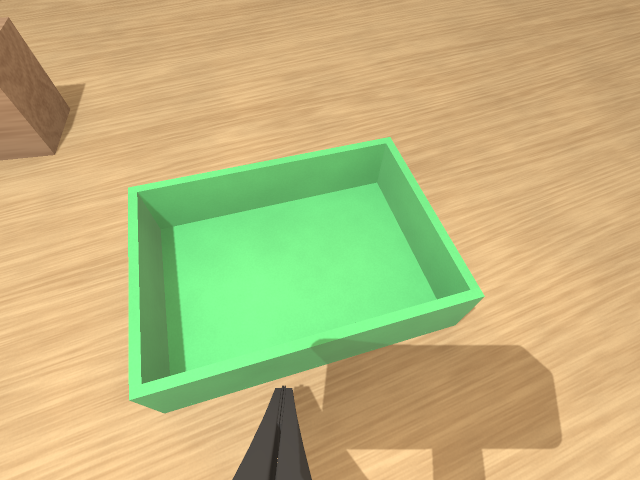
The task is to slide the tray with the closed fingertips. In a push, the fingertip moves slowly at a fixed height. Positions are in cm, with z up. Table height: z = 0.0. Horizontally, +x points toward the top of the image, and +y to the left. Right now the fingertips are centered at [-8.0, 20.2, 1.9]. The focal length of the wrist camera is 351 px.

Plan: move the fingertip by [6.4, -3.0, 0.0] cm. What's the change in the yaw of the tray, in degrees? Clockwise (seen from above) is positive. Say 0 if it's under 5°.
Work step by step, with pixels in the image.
The push goes from [284, 400] to [356, 250].
In the image, it goes mostly up.
The center of mass is at [293, 262]. Projected to the push's height, it's at [292, 253].
The push's line passes right of the center of mass.
Pushing up, right of the center of mass, turns it counterclockwise.
Answer: -29

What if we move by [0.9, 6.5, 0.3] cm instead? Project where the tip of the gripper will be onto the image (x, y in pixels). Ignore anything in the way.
[108, 372]

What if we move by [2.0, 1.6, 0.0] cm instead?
[247, 345]
